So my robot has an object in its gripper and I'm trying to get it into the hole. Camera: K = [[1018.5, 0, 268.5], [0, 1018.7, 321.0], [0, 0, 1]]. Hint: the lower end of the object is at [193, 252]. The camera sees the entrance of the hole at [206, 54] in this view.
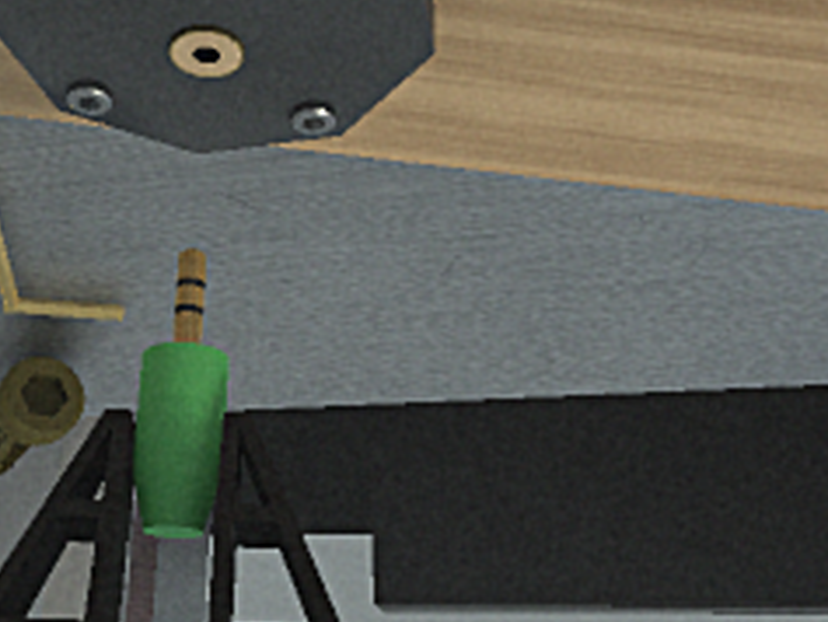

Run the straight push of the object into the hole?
Yes. It's lined up and straight, so guide it straight in.
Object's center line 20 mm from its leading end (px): [182, 406]
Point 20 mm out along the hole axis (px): [197, 183]
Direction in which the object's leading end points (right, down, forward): [0.03, -0.92, 0.39]
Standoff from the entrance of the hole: 29.9 mm
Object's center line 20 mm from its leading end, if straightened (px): [182, 406]
